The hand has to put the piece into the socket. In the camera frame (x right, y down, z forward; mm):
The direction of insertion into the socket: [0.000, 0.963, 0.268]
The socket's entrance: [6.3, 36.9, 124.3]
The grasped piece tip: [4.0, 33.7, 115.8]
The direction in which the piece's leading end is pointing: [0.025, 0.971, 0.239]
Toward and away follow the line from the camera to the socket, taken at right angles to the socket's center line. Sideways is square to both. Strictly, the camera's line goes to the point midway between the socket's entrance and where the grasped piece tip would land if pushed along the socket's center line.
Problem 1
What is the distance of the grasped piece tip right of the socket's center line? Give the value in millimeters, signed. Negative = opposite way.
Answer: -2.0
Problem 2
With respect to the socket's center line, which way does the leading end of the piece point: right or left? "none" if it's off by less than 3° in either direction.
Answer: none
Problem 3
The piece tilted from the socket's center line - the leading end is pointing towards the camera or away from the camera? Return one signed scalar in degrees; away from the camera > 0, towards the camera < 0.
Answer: -1.6
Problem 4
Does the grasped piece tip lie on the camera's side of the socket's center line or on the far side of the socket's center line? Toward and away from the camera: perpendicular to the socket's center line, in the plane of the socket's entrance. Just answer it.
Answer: Camera's side
